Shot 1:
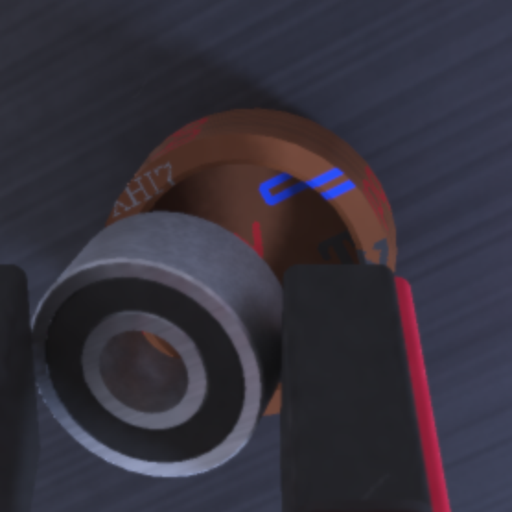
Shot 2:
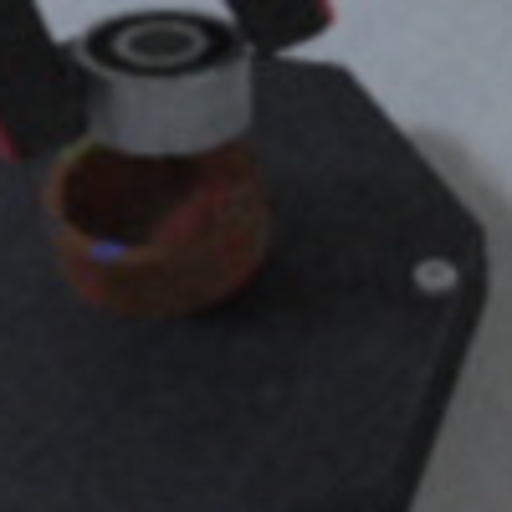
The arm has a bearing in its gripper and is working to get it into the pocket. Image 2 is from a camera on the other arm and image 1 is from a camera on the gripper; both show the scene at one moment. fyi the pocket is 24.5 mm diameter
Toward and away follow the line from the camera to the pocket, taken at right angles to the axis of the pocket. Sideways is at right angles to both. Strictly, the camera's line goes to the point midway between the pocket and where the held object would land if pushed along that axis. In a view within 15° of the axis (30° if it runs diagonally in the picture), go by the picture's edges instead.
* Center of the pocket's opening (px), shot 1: (243, 278)
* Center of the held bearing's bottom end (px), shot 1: (179, 319)
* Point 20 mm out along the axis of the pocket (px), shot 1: (217, 348)
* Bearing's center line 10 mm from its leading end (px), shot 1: (145, 369)
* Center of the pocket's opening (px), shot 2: (148, 183)
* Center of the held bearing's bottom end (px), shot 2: (166, 112)
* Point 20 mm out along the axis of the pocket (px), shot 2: (116, 71)
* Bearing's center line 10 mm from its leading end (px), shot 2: (160, 46)
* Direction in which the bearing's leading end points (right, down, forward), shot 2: [-0.04, 0.78, 0.63]
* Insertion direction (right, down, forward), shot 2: [0.06, 0.64, 0.77]
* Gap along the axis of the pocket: 10.4 mm
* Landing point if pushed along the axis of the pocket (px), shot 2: (181, 168)
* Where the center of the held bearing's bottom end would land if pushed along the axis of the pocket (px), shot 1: (195, 285)
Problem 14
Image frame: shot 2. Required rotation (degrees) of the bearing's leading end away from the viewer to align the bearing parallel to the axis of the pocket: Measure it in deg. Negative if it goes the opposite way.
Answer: 9
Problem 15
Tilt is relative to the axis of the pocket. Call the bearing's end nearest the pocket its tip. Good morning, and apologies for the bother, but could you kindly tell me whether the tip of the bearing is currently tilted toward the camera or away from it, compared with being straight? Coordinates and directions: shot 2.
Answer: Toward
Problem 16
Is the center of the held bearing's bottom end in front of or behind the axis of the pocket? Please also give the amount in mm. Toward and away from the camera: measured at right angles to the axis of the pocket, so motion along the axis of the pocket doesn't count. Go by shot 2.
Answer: 1.4 mm behind
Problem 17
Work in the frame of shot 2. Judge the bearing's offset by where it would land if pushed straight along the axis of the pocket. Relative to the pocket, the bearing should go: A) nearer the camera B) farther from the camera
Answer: A
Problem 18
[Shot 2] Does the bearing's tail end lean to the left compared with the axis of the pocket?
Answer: No
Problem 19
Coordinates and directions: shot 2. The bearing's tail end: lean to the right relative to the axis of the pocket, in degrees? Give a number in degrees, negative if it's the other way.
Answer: 9
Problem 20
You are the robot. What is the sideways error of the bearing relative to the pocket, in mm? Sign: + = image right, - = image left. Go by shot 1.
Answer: -4.4 mm
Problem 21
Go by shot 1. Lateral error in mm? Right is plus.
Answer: -4.4 mm
